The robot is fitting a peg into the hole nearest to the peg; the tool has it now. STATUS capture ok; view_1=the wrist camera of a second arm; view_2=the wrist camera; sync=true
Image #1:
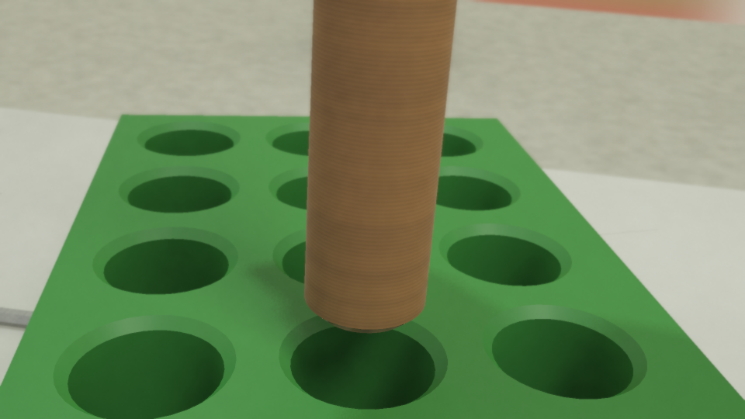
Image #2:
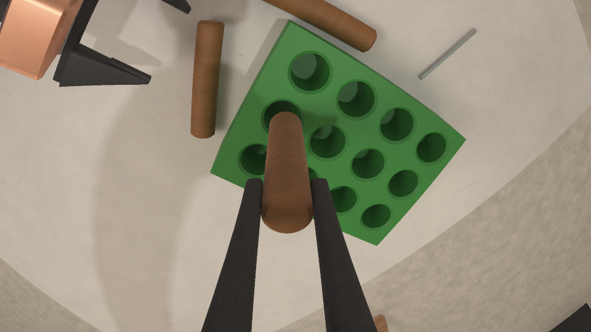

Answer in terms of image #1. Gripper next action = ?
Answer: Shift the peg 2.1 mm toward the viewer. Then slide it straight in.
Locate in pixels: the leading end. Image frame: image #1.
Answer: x=364, y=305
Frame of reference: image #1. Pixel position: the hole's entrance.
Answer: x=363, y=354
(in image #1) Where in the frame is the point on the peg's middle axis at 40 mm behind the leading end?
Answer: x=380, y=64
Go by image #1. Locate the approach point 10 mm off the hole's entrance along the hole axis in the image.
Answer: x=366, y=302
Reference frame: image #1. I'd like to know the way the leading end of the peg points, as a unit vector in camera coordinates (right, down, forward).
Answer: [-0.06, 0.90, 0.42]
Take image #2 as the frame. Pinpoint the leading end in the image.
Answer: x=285, y=125
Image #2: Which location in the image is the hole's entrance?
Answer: x=282, y=119
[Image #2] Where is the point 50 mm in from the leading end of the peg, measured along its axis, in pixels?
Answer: x=286, y=165
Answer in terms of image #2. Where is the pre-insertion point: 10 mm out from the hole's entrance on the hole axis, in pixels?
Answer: x=282, y=125
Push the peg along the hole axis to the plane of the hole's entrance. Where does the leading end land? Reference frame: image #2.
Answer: x=285, y=120
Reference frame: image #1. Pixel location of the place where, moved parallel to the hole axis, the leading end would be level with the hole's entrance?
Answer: x=361, y=347
